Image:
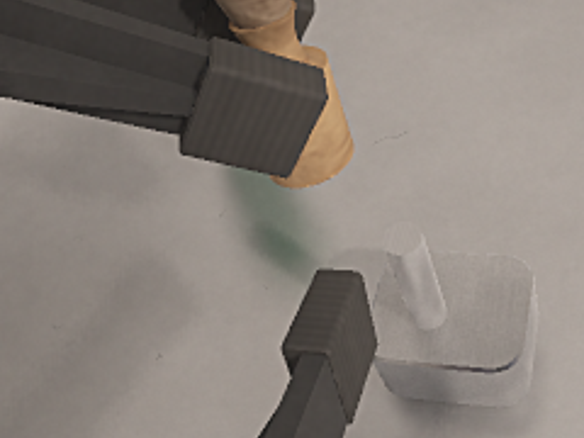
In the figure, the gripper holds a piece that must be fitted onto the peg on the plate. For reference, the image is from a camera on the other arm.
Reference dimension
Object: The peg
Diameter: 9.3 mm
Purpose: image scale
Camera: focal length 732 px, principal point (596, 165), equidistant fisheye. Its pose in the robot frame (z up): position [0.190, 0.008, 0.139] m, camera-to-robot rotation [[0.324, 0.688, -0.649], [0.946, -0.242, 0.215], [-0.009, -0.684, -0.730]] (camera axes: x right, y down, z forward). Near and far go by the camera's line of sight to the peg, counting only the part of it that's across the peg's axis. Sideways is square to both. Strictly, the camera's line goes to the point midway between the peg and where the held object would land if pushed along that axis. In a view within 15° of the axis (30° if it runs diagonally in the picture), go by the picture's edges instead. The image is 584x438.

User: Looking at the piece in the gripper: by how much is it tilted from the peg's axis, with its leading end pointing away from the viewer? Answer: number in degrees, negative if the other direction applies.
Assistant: -8.0
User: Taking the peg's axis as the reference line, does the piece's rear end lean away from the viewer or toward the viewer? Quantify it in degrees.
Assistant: 8.0° away
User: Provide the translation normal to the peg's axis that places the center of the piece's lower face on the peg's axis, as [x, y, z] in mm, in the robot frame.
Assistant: [-1.1, 11.8, 0.0]
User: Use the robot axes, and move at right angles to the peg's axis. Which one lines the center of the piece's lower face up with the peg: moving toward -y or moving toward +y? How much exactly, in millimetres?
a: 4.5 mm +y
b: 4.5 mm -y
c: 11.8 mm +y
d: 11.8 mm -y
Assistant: c
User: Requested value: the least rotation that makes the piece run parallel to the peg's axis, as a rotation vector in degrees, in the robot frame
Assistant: [0, 8, 0]
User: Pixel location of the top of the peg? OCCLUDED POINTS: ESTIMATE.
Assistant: (402, 237)
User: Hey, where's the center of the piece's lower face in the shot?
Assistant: (311, 159)
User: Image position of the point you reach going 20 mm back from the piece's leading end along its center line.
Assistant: (279, 68)
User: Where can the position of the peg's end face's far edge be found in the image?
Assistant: (395, 223)
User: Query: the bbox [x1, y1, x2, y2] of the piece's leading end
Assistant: [268, 131, 354, 189]
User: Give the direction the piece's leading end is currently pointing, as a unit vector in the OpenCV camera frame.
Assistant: [0.06, 0.77, 0.63]
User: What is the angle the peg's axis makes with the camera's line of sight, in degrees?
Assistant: 40.1
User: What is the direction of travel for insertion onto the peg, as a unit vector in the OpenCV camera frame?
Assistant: [0.01, 0.68, 0.73]
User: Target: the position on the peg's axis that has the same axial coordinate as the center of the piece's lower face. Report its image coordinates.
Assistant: (369, 139)
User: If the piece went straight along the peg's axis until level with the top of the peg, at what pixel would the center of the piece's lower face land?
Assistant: (351, 254)
